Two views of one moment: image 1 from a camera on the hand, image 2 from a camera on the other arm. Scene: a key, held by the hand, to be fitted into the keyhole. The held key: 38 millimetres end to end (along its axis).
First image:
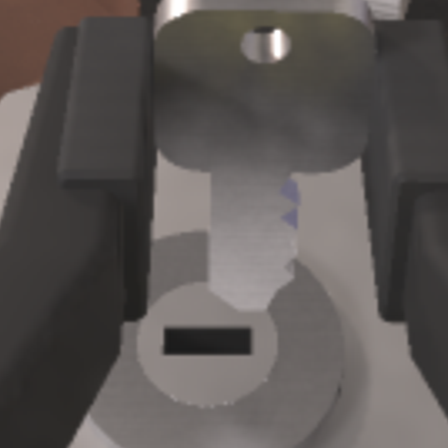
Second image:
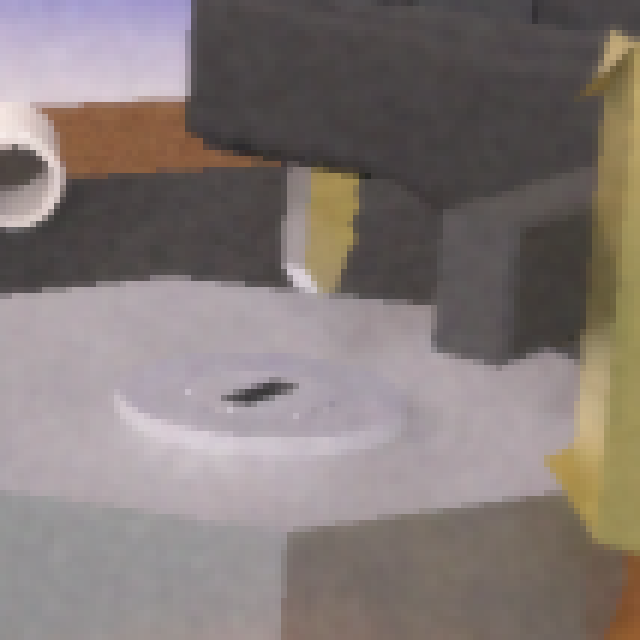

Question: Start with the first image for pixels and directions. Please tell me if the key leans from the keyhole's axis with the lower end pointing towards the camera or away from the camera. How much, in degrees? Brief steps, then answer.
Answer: If it were straight, the key would be seen about 38° from end-on
It's seen about 38° from end-on
Its upper end leans 38 - 38 = 0°
So: 0 degrees
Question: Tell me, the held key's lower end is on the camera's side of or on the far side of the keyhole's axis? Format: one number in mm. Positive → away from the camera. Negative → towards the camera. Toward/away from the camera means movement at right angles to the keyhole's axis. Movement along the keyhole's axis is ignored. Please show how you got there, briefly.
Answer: The first image: lower end at (251, 299), keyhole at (207, 341)
The second image: lower end at (317, 289), keyhole at (261, 392)
Let g be the gap along the axis, d the offset away from the first image's camera, and s the offset to the right in the first image
s ≈ 4.3 mm
In the first image it looks 3.7 mm out along the axis: 0.59 g + 0.8 d - 0.02 s = 3.7
In the second image it looks 10.3 mm out along the axis: 0.95 g + 0.18 d + 0.24 s = 10.3
Solving: g = 10.3 mm, d = -2.9 mm
So: -2.9
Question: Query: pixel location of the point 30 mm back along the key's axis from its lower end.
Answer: (263, 65)
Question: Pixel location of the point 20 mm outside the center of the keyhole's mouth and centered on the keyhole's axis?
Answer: (208, 203)
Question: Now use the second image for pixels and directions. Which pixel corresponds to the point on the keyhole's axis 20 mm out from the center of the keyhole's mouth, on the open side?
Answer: (271, 193)
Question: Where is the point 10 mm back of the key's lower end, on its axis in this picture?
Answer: (324, 189)
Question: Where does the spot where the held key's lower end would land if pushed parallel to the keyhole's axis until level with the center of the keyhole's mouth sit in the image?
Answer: (311, 390)
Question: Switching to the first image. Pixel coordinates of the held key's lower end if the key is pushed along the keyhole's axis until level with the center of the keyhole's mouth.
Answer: (249, 366)
